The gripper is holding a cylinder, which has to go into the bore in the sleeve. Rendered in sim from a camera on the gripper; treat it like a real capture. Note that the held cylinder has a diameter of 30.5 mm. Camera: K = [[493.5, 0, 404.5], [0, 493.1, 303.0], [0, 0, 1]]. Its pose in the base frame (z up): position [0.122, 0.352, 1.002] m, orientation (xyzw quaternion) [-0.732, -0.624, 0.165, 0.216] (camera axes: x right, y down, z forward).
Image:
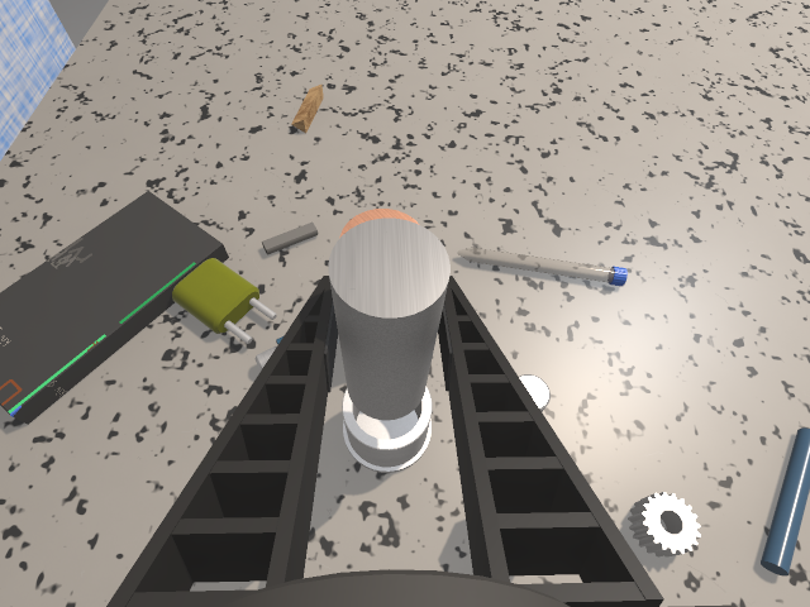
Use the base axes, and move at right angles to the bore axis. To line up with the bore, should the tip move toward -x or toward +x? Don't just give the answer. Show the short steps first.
Move to the right ≈ 0.2 mm, along [0.14, 0.99, 0.00]
Move further from the camera ≈ 4.7 mm, along [-0.99, 0.14, 0.00]
x: 0.2 × 0.14 + 4.7 × -0.99 = -4.6 mm
Answer: -x

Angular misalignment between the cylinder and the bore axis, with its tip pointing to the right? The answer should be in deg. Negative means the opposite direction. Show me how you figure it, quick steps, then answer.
Tip at (386, 381)
50 mm back along its center line: (388, 319)
If it were straight, that would be at (385, 317)
The difference has a component of 2.3 px to the right
At about 3.35 px/mm, that's 2.3 / 3.35 = 0.7 mm
Its top leans asin(0.7 / 50) = 1° that way, so its tip points to the left
Answer: -1

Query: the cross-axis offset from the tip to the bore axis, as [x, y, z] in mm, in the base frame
[-4.7, 0.9, 0.0]

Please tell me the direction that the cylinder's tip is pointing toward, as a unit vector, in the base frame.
[-0.02, -0.01, -1.00]

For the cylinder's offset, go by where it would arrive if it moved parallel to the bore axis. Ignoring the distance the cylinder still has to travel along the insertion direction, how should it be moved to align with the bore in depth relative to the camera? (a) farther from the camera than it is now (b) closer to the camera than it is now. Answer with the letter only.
a

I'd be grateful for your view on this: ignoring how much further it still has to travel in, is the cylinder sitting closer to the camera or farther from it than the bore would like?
closer
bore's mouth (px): (387, 404)
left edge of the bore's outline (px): (352, 405)
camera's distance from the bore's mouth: 23.0 cm
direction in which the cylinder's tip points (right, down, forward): [-0.04, 0.51, 0.86]
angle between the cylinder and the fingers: 66 degrees
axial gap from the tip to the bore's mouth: 38.6 mm
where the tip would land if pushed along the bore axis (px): (386, 414)
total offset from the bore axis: 4.7 mm
